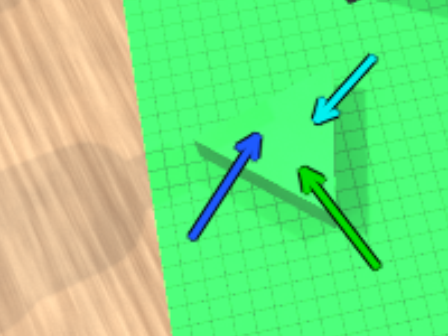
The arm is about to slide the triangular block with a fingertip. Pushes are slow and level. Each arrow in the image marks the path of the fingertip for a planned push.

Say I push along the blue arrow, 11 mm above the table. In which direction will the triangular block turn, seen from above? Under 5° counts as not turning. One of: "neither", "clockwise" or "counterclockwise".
clockwise
